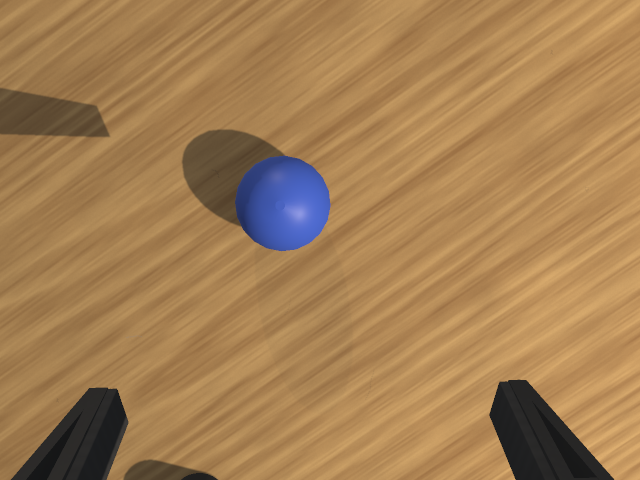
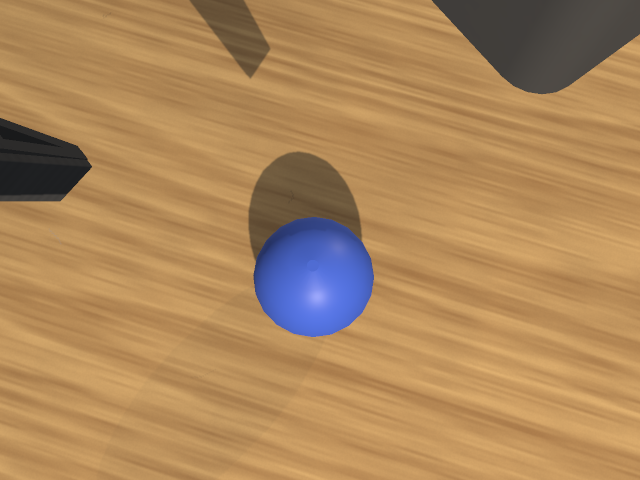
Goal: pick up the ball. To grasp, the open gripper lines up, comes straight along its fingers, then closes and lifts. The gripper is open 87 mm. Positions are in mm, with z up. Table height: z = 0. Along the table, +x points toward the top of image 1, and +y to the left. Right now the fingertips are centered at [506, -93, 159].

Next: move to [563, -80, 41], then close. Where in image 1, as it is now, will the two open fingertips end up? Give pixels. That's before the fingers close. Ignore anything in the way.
[190, 174] and [372, 173]

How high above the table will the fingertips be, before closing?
41 mm

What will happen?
It slips out of the fingers as they lift.
